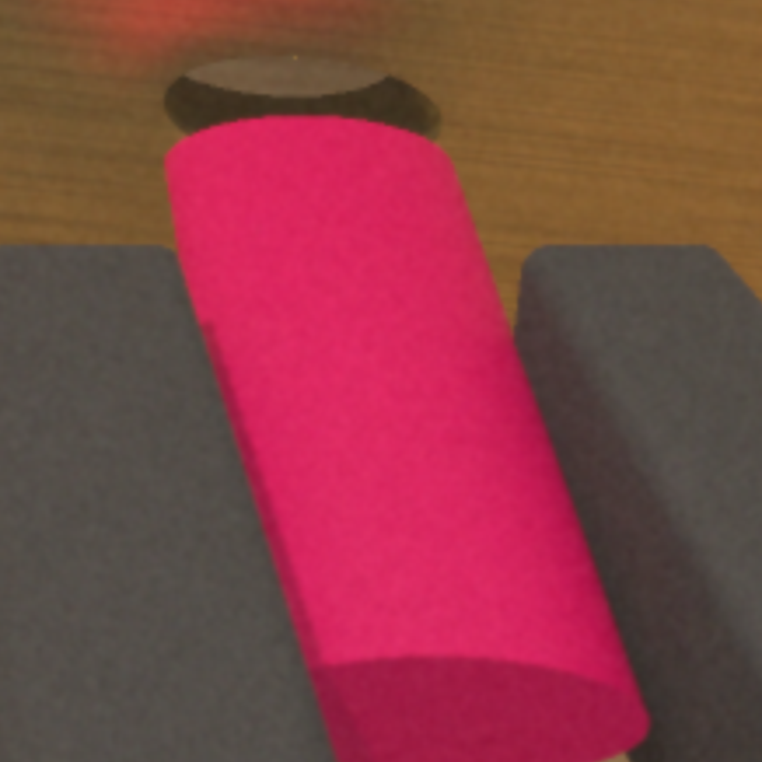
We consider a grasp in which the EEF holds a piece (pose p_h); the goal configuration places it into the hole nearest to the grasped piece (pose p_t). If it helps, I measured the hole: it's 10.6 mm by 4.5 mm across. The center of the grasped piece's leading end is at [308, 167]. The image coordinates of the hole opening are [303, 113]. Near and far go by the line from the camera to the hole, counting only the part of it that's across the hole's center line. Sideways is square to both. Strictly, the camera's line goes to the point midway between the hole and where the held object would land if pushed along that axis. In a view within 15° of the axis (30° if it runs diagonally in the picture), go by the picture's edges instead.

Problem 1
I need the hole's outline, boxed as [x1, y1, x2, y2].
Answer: [164, 56, 441, 168]
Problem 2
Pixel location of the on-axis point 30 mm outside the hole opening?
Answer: [529, 598]
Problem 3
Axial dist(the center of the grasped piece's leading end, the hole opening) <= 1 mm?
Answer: no
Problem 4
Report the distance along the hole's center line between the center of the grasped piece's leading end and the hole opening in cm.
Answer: 0.43 cm
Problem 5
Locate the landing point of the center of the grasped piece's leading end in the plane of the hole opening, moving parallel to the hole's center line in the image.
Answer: [285, 115]
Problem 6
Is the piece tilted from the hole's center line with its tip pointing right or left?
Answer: right
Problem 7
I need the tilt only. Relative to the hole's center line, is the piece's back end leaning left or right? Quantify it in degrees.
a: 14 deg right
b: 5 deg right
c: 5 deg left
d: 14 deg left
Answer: c
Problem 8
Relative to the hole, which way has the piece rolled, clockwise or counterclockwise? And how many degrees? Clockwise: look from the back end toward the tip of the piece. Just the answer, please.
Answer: 7 deg counterclockwise
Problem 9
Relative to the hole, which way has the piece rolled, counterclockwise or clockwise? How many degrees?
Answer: 7 deg counterclockwise
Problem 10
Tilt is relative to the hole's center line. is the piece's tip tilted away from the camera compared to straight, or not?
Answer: no
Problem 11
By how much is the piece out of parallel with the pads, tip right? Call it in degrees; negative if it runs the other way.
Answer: 4
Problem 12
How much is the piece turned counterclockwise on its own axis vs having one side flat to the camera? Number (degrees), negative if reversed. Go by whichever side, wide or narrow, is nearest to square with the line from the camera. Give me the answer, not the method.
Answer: -17
